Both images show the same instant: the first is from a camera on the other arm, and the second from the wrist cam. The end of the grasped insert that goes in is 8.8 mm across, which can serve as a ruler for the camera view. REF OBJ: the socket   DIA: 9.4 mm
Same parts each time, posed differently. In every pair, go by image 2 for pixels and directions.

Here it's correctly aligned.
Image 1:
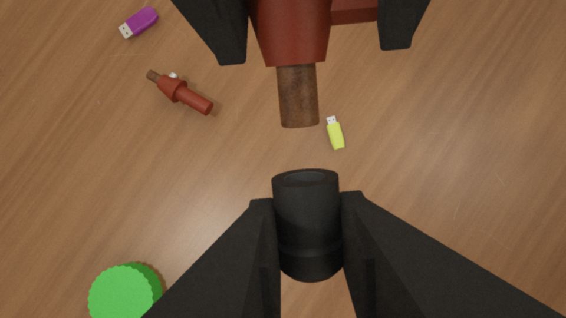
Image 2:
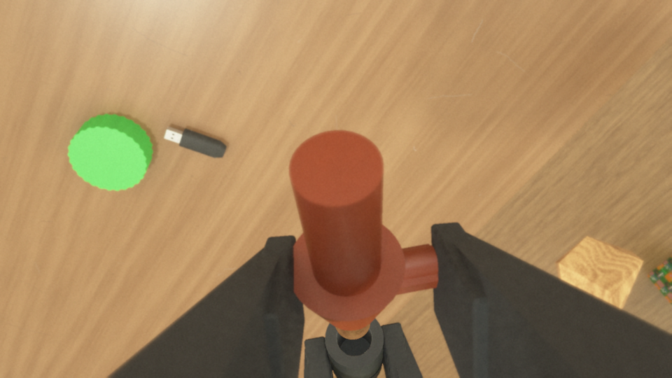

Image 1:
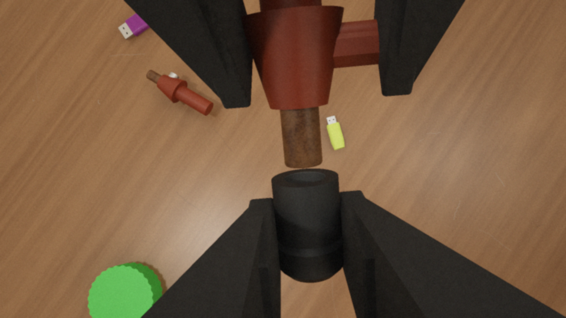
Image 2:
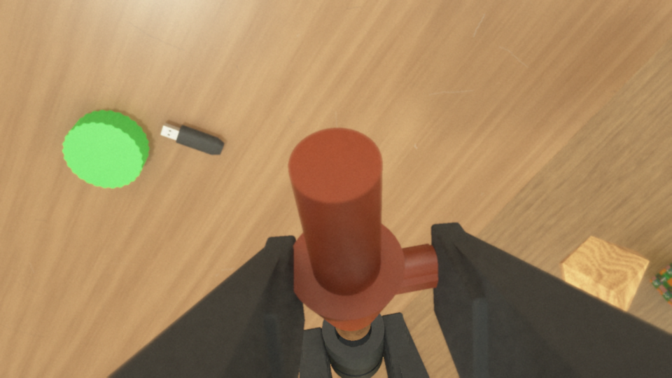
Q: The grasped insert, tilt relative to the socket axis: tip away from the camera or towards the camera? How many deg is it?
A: 0 degrees
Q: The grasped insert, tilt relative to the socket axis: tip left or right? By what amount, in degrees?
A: 0 degrees
